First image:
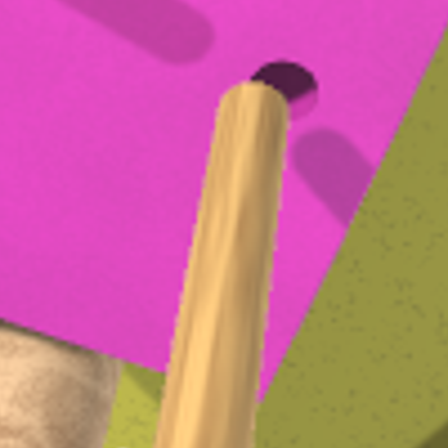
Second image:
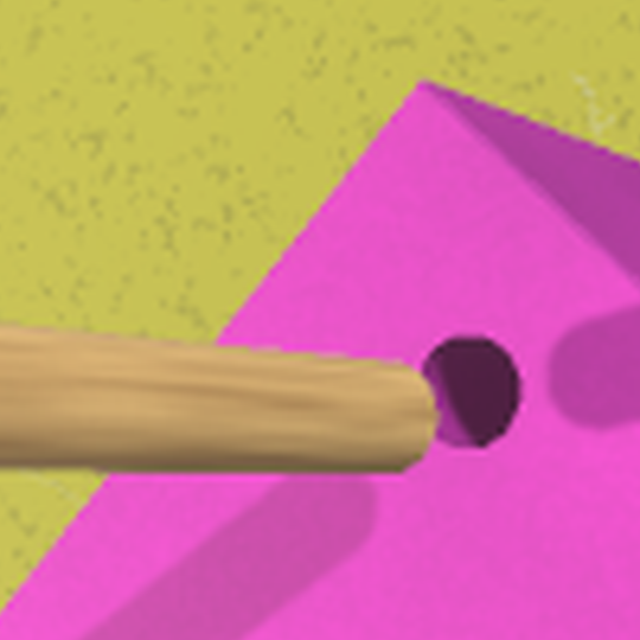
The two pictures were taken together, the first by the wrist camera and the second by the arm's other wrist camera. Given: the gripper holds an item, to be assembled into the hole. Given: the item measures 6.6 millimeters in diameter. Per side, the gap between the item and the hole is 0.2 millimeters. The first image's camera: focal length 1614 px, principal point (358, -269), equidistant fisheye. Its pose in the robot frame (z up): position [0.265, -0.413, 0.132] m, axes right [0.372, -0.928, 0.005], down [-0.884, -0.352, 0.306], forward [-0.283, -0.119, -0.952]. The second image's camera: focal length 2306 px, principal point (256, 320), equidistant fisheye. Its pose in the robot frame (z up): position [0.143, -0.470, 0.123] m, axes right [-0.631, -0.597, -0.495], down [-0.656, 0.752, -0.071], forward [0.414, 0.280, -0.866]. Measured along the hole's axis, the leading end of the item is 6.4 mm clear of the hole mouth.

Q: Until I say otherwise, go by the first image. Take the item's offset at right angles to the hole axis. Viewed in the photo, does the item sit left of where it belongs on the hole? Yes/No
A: Yes
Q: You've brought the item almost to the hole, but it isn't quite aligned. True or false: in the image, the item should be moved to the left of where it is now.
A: False
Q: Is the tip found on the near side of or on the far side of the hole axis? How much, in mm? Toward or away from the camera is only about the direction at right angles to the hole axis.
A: near side, 1.2 mm
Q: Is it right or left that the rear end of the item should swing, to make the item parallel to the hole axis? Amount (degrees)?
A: right, 1°
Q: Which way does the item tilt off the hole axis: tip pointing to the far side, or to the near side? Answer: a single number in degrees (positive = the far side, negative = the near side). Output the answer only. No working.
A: 2
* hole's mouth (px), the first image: (283, 91)
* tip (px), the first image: (253, 113)
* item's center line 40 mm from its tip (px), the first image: (212, 384)
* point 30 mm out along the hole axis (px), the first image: (269, 280)
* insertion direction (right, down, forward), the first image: [-0.01, -0.31, 0.95]
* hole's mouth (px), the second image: (468, 391)
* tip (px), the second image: (386, 417)
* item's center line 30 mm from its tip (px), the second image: (76, 401)
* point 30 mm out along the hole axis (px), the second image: (210, 364)
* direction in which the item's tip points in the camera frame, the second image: [0.53, 0.06, 0.85]
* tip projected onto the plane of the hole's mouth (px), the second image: (434, 421)
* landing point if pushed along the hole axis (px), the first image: (257, 78)
